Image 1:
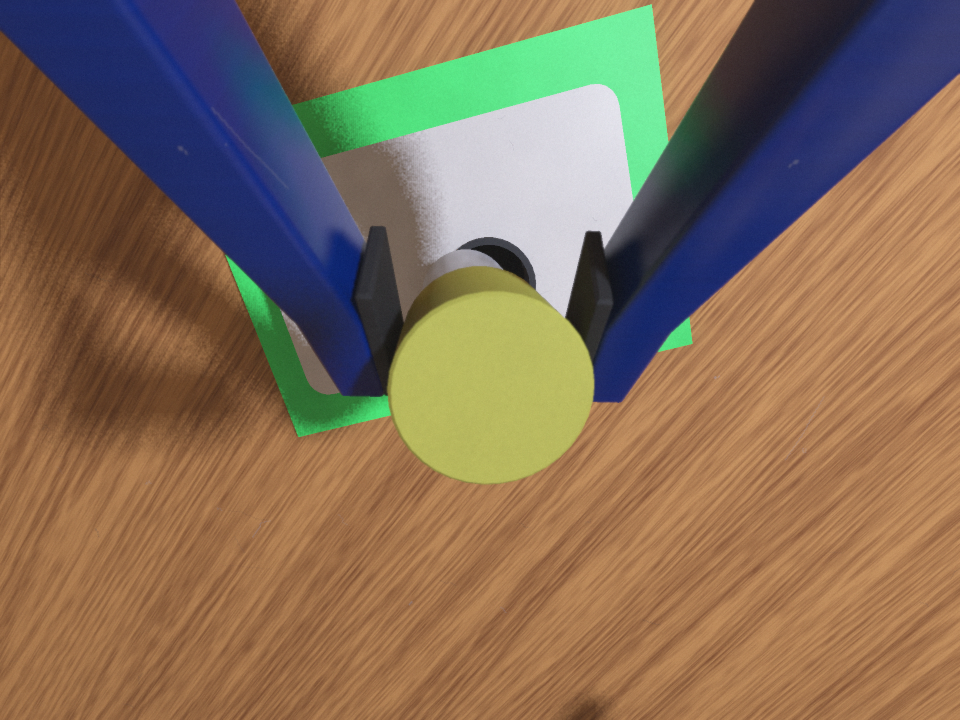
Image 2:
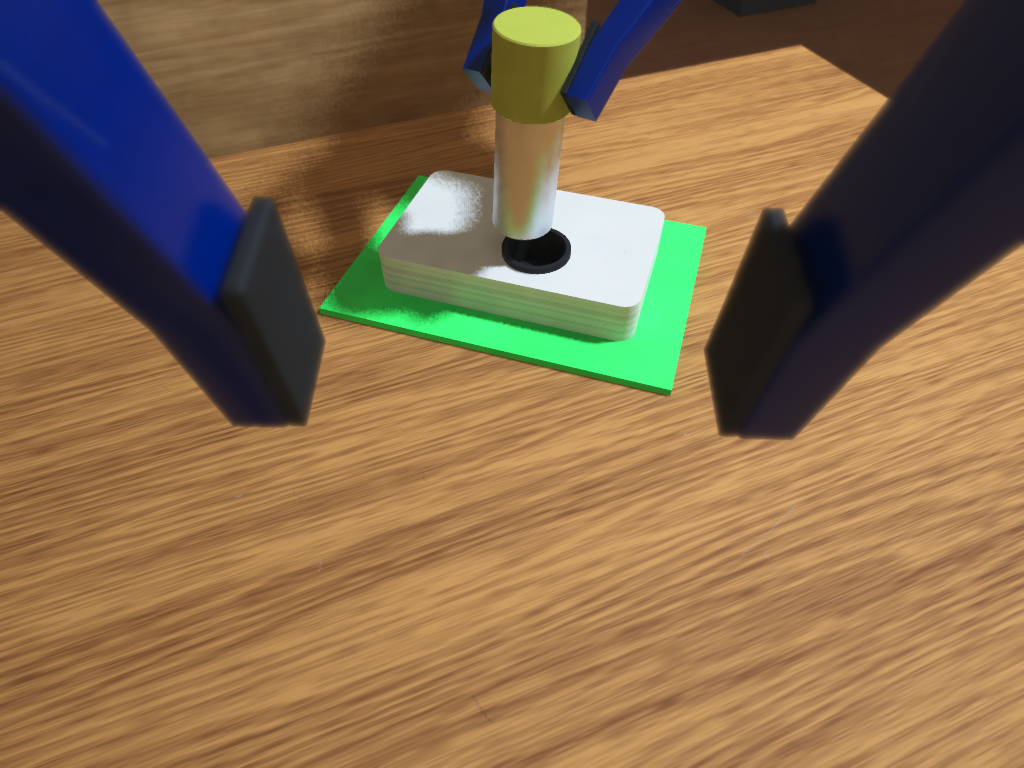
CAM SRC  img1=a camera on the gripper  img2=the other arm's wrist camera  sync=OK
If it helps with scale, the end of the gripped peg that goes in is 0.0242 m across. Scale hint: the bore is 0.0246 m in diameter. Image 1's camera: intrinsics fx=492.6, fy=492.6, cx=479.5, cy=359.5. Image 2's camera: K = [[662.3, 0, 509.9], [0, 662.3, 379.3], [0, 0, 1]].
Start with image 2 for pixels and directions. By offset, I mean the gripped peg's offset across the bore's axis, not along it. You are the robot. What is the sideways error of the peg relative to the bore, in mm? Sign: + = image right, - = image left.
-5.9 mm
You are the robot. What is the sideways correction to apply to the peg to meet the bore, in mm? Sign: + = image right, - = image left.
+5.9 mm
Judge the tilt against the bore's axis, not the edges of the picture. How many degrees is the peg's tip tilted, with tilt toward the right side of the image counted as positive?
-3°
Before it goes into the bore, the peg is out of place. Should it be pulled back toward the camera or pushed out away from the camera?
Pulled back
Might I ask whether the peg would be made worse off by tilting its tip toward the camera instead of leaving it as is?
No
